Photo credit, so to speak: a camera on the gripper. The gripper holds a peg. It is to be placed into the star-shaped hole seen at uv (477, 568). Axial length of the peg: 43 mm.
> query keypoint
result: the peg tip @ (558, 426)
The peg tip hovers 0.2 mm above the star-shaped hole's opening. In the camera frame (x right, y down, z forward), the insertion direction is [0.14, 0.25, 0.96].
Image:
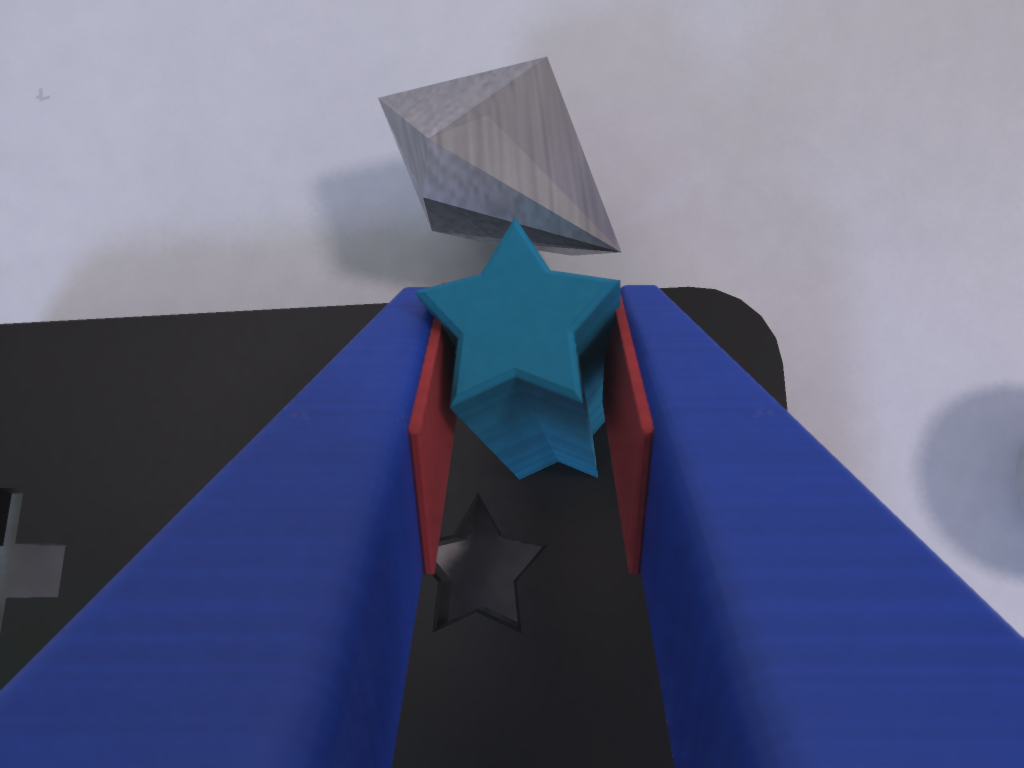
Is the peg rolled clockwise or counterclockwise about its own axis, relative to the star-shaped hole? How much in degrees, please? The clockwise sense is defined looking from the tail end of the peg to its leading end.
0°
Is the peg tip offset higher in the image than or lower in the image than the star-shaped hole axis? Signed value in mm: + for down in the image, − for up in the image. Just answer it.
-18.2
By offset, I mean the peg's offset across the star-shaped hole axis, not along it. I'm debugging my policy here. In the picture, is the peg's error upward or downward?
Upward
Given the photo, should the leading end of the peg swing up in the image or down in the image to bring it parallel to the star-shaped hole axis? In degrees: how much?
0°
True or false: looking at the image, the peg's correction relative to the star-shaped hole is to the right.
False
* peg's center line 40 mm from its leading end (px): (520, 329)
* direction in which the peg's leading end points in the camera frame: [0.14, 0.25, 0.96]
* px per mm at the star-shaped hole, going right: 7.7
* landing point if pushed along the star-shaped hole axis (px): (558, 426)
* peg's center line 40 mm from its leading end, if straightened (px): (516, 330)
